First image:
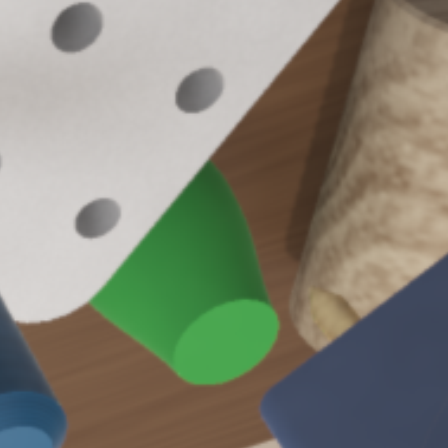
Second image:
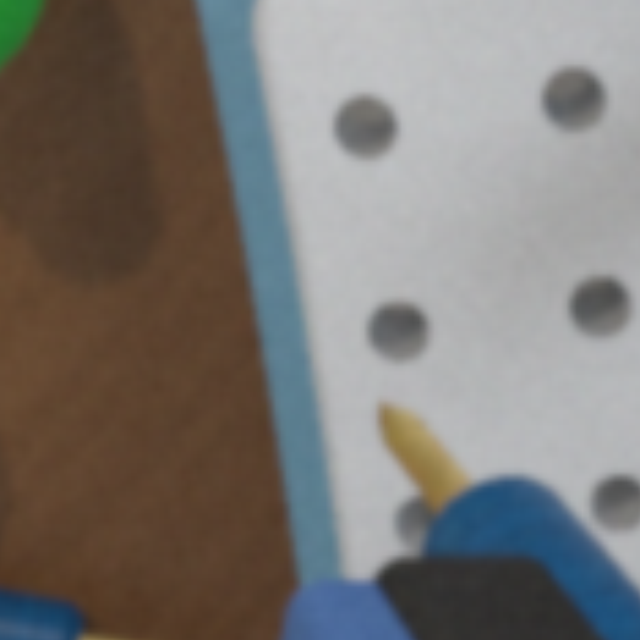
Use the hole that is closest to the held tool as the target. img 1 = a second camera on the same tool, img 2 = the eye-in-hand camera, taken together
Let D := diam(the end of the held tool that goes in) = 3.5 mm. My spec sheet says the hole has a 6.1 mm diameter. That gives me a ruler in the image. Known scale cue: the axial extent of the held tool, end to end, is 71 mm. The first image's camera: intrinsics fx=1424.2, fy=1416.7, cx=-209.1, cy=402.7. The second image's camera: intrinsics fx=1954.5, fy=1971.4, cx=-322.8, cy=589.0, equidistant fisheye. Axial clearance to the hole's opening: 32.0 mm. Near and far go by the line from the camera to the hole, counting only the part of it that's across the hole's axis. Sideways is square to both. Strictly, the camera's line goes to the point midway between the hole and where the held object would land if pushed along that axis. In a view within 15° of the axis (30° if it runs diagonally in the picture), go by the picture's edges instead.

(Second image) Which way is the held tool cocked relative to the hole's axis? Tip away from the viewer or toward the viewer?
toward
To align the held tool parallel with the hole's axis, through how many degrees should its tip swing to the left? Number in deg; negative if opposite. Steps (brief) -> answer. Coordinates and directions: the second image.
Tip at (379, 403)
20 mm back along its center line: (470, 518)
If it were straight, that would be at (373, 503)
The difference has a component of 97.8 px to the right
At about 14.48 px/mm, that's 97.8 / 14.48 = 6.8 mm
Its tail end leans asin(6.8 / 20) = 20° that way, so its tip points to the left
Final answer: -20
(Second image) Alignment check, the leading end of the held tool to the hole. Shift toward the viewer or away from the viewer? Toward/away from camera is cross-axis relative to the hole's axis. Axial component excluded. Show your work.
The second image: tip at (379, 403), hole at (398, 331)
The first image: tip at (311, 288), hole at (199, 90)
Let g be the gap along the axis, d the offset away from the second image's camera, and s the offset to the right in the second image
s ≈ -1.4 mm
In the second image it looks 5.5 mm out along the axis: 0.3 g + 0.95 d + 0.01 s = 5.5
In the first image it looks 22.7 mm out along the axis: 0.66 g - 0.08 d - 0.74 s = 22.7
Solving: g = 32.3 mm, d = -4.4 mm
Final answer: away
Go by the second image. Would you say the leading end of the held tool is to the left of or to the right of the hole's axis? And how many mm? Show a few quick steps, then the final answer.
Tip at (379, 403), hole at (398, 331)
Gap along the axis ≈ 32.0 mm
Pushed straight in, it lands at (384, 286)
Its miss has a component of 15.1 px to the left
Scale that way ≈ 10.67 px/mm
Offset = 15.1 / 10.67 = 1.4 mm
Final answer: left, 1.4 mm
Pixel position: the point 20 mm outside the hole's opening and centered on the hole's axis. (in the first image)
(281, 186)
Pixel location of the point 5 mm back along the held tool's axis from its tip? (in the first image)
(328, 308)
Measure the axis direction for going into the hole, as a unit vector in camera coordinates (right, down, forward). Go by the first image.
[-0.23, -0.66, 0.71]
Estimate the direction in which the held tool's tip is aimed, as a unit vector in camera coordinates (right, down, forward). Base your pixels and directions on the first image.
[0.00, -0.46, 0.89]
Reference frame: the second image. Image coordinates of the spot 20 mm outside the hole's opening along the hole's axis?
(396, 404)
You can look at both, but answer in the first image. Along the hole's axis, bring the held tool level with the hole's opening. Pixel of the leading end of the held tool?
(179, 123)
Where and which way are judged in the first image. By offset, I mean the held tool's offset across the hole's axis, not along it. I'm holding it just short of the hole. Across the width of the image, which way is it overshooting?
To the left.
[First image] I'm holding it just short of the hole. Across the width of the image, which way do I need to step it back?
To the right.
